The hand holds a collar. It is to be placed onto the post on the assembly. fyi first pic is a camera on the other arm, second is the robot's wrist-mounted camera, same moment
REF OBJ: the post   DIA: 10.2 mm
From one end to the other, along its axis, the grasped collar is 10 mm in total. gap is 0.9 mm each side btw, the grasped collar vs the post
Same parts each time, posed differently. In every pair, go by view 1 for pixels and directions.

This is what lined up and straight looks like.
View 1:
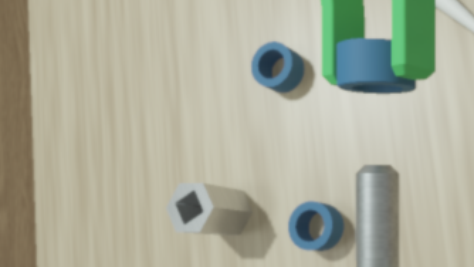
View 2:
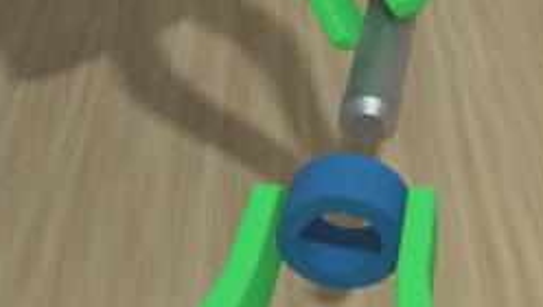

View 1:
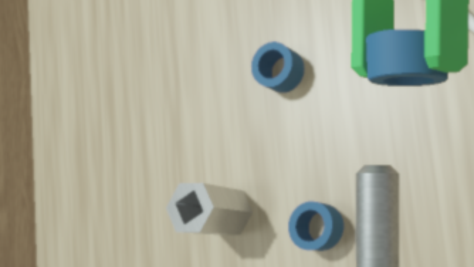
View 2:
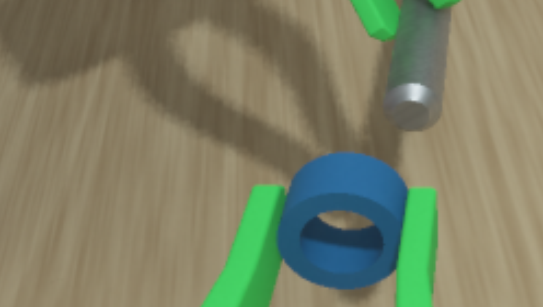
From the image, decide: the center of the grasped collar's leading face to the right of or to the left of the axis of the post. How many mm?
Right, 7.2 mm
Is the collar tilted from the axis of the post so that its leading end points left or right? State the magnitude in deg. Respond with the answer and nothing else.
Right, 2°
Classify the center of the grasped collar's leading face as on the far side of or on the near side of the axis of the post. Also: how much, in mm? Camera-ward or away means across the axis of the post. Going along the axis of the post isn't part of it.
Near side, 3.9 mm
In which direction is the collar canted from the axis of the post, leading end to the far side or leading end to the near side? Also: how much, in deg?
0°
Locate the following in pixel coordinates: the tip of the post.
(377, 164)
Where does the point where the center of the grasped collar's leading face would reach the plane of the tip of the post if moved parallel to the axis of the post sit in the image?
(408, 164)

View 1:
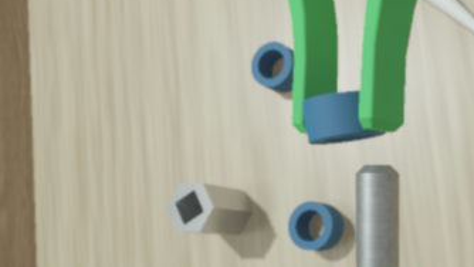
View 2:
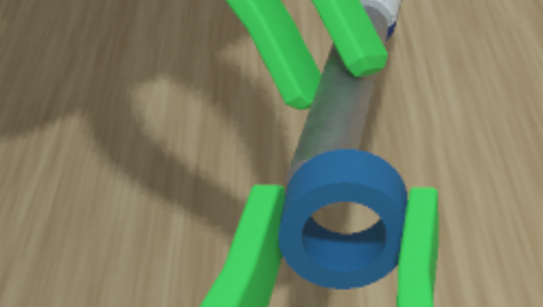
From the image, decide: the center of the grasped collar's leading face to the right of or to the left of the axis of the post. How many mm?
Left, 6.8 mm
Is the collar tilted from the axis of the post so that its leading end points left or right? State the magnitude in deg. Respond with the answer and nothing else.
Right, 9°
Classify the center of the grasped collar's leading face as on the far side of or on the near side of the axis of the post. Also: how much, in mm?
Far side, 2.2 mm
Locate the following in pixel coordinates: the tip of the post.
(377, 164)
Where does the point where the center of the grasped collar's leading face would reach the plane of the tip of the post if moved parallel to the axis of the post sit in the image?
(348, 164)
